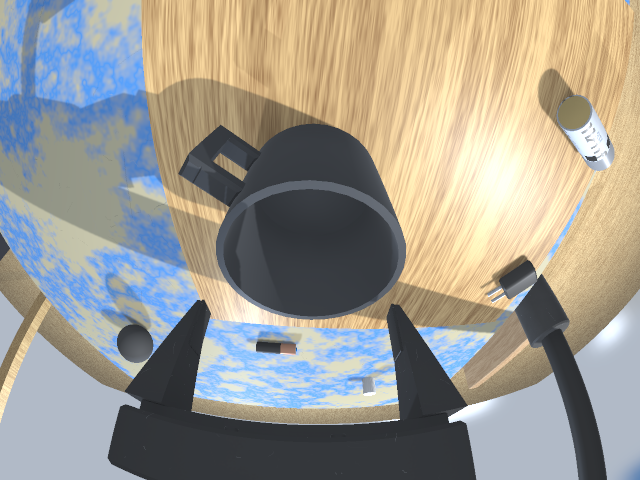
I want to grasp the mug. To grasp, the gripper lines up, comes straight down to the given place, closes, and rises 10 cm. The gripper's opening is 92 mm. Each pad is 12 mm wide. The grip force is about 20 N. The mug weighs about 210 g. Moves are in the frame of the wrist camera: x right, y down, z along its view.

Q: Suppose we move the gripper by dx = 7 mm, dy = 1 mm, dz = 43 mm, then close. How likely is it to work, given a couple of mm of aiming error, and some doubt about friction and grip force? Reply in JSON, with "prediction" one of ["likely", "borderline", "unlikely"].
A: {"prediction": "unlikely"}

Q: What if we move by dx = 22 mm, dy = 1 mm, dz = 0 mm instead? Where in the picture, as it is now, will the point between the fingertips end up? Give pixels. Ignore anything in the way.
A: (341, 312)

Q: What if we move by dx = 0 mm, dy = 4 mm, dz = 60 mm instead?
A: (303, 293)
